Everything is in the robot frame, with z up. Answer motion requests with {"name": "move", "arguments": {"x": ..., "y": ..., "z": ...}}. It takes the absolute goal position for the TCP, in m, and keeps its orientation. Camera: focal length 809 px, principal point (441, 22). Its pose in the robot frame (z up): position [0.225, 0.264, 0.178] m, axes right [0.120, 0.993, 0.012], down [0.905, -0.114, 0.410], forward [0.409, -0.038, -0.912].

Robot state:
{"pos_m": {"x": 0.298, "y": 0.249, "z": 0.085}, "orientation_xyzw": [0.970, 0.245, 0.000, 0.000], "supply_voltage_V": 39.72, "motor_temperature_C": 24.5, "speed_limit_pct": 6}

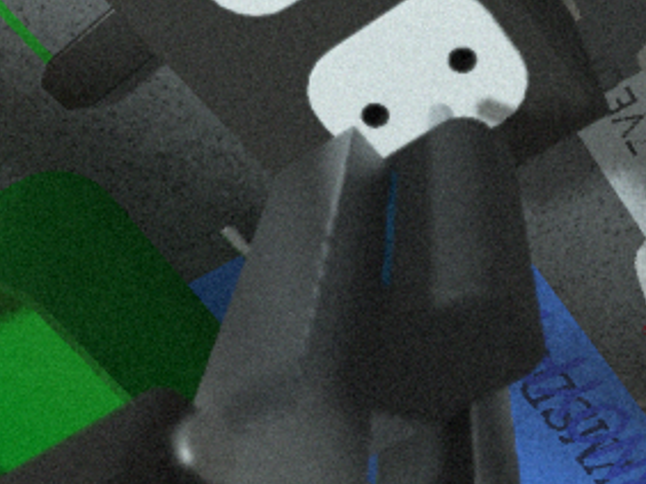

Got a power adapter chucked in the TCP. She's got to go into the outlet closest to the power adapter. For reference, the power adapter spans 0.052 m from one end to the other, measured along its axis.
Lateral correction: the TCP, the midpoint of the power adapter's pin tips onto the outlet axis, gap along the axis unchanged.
{"name": "move", "arguments": {"x": 0.293, "y": 0.254, "z": 0.085}}
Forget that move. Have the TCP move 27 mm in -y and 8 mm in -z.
{"name": "move", "arguments": {"x": 0.298, "y": 0.222, "z": 0.077}}
